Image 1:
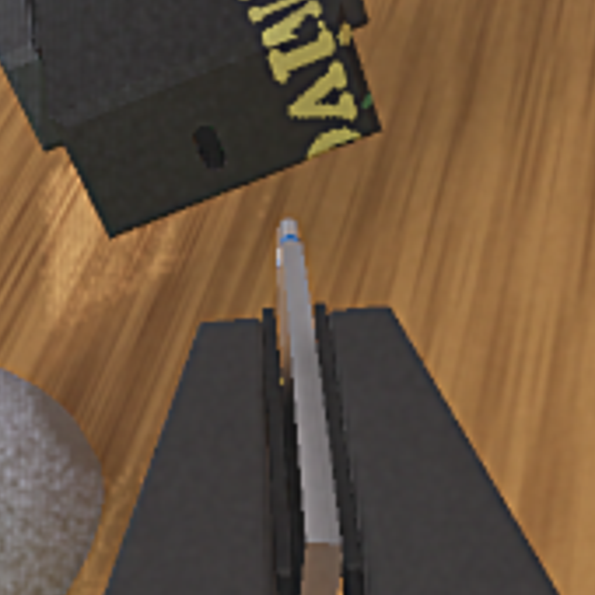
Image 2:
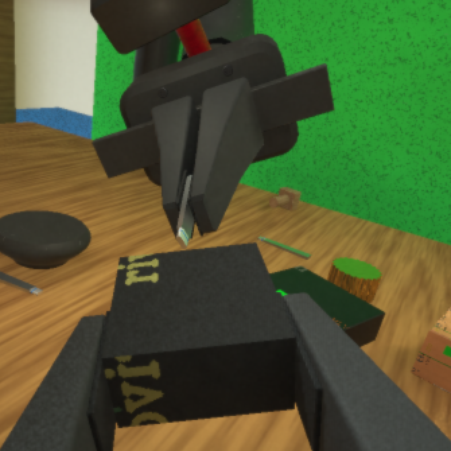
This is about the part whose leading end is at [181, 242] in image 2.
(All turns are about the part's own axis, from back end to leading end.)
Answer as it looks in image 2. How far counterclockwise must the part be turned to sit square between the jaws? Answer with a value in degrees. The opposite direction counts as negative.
-9

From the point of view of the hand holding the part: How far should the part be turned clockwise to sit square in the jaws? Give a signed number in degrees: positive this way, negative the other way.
-9

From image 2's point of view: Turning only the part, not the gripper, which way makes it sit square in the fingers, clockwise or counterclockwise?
clockwise
